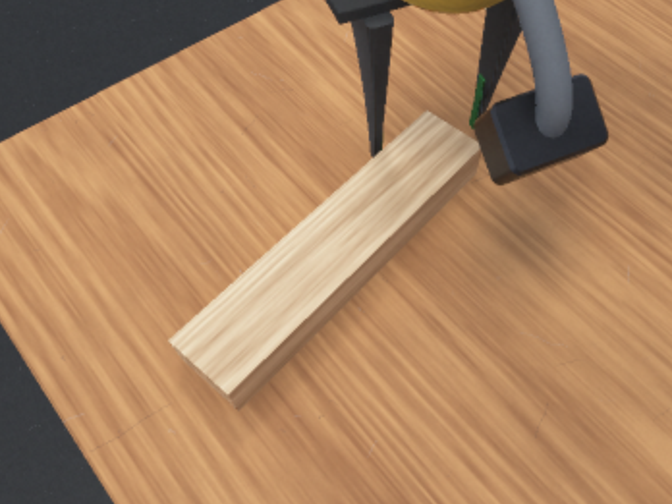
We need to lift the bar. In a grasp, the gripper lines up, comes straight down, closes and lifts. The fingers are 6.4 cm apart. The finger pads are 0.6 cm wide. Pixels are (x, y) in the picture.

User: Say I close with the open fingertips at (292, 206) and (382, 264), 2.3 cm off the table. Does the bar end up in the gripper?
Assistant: Yes
